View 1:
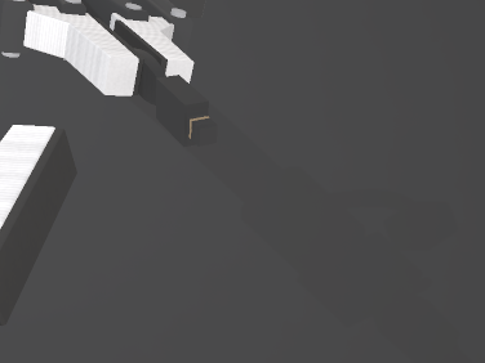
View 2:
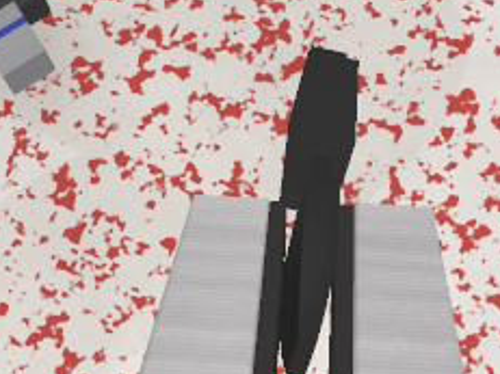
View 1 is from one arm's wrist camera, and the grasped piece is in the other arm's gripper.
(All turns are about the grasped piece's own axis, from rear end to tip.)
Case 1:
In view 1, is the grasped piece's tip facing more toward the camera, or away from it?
Toward

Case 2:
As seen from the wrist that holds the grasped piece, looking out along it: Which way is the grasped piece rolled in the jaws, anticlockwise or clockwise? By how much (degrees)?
Clockwise, 11 degrees

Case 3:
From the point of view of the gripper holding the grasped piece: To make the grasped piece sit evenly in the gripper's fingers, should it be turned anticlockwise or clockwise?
Anticlockwise
